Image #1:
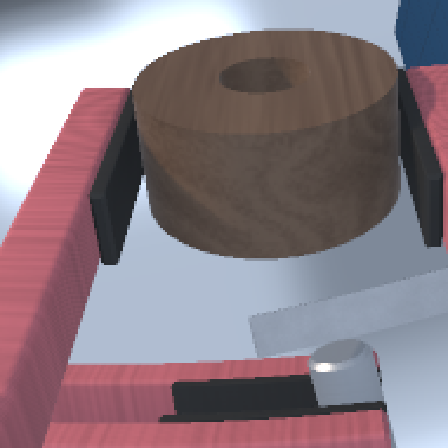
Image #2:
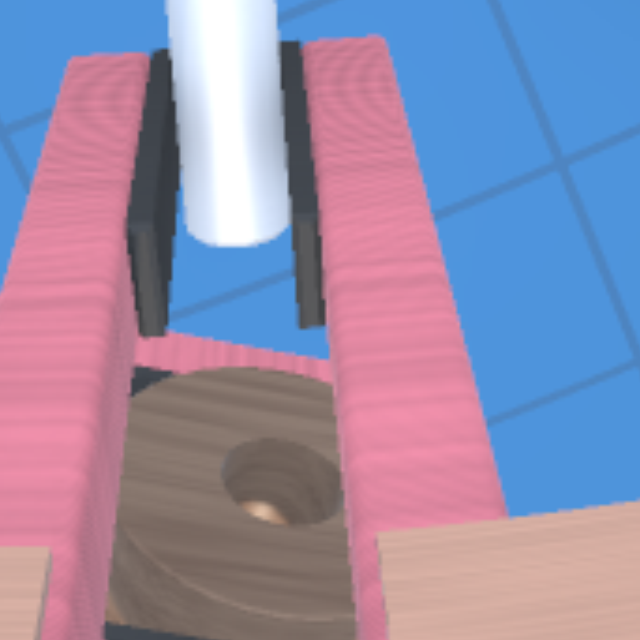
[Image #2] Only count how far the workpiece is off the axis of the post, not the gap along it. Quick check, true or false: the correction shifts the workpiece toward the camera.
False
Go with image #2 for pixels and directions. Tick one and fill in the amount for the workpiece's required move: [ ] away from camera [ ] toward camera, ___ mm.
Away from camera, 3.2 mm
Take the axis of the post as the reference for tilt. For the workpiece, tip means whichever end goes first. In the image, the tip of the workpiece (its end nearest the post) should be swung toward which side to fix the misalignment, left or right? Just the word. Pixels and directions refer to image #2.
left
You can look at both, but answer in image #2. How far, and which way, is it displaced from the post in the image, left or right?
2.3 mm right
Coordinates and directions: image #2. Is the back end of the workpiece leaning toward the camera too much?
No
